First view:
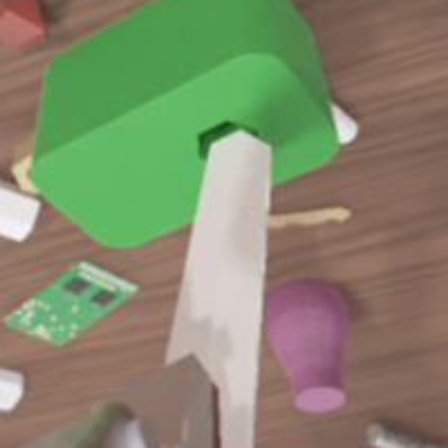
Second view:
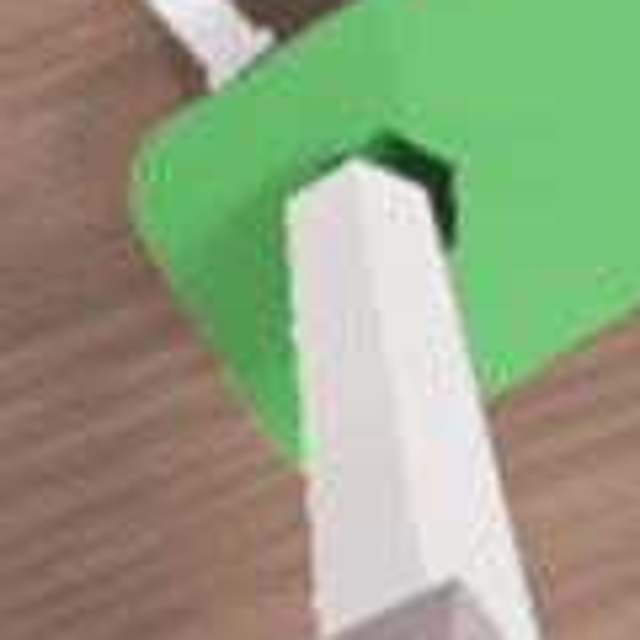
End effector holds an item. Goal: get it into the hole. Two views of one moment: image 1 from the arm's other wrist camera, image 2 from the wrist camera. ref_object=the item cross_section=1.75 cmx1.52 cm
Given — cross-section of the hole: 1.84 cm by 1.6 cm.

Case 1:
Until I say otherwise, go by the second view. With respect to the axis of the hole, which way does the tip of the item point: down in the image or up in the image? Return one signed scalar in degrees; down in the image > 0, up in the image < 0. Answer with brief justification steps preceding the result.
Tip at (357, 233)
50 mm back along its center line: (399, 495)
If it were straight, that would be at (297, 341)
The difference has a component of 161.5 px down in the image
At about 11.91 px/mm, that's 161.5 / 11.91 = 13.6 mm
Its tail end leans asin(13.6 / 50) = 16° that way, so its tip points up in the image
Answer: -16
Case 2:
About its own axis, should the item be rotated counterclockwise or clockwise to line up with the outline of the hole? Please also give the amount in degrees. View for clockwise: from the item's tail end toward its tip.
0°
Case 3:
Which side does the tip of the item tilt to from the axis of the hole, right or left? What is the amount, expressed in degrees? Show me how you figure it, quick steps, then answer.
Tip at (357, 233)
50 mm back along its center line: (399, 495)
If it were straight, that would be at (297, 341)
The difference has a component of 99.3 px right
At about 11.73 px/mm, that's 99.3 / 11.73 = 8.5 mm
Its tail end leans asin(8.5 / 50) = 10° that way, so its tip points left
Answer: 10° left
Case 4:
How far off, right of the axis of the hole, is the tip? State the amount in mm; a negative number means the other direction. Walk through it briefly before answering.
Tip at (357, 233), hole at (388, 206)
Gap along the axis ≈ 7.4 mm
Pushed straight in, it lands at (364, 221)
Its miss has a component of 24.6 px left
Scale that way ≈ 8.6 px/mm
Offset = 24.6 / 8.6 = 2.9 mm
Answer: -2.9
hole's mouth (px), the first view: (227, 144)
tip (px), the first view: (241, 160)
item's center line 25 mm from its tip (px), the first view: (233, 217)
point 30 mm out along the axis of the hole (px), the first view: (237, 236)
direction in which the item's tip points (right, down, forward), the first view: [0.15, -0.39, 0.91]
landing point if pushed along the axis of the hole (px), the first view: (238, 139)
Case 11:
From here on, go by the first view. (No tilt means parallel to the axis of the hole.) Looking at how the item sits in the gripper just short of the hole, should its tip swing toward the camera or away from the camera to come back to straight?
Its tip should swing 17° toward the camera.
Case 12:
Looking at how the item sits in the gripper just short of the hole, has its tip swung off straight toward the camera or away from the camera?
Its tip has swung 17° away from the camera.
